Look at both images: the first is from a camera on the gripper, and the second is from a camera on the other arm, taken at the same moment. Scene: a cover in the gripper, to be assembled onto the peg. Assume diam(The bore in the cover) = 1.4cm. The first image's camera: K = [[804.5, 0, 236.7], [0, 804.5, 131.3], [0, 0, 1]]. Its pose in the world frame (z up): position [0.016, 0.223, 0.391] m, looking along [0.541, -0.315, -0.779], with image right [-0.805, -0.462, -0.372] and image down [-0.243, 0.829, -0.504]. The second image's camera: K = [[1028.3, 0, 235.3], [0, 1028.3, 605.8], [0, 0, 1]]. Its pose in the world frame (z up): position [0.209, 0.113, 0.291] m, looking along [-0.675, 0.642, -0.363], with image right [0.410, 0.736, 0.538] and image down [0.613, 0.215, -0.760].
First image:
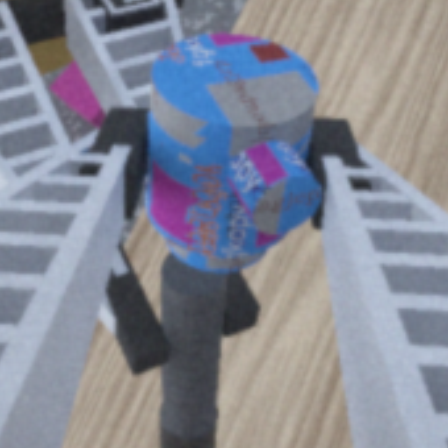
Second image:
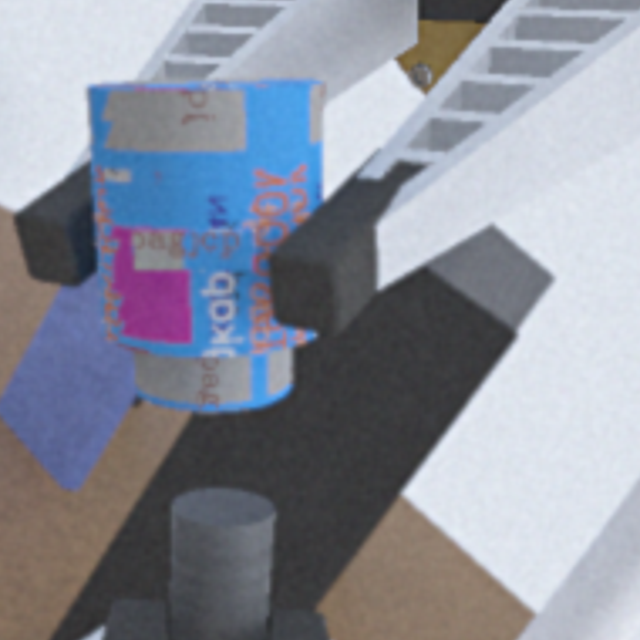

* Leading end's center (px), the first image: (217, 233)
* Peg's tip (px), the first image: (194, 269)
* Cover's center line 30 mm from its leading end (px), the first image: (232, 106)
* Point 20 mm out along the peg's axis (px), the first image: (197, 201)
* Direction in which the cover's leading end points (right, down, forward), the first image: [-0.10, 0.79, 0.60]
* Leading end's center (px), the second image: (213, 387)
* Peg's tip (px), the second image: (223, 506)
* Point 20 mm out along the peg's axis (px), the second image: (230, 359)
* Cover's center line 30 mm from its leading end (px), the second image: (206, 142)
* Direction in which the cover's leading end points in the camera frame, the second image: [0.02, 0.87, 0.49]
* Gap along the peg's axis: 14.9 mm
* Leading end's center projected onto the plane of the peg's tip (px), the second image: (209, 492)
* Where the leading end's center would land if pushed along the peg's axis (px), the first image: (214, 282)
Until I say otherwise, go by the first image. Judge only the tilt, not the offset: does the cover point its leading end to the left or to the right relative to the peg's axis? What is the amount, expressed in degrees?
Left, 2.1°
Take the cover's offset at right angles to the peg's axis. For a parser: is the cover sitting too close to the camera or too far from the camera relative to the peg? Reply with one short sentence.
It is too close to the camera.
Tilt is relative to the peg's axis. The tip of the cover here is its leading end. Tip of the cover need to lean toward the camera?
No
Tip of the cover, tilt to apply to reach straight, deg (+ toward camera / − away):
-3.7°
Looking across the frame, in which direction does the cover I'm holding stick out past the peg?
To the right.
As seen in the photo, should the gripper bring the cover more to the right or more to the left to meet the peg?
It should bring it more to the left.
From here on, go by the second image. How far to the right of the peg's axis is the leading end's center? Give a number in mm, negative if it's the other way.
-2.1
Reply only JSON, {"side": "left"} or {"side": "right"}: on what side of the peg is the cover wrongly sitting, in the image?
{"side": "left"}
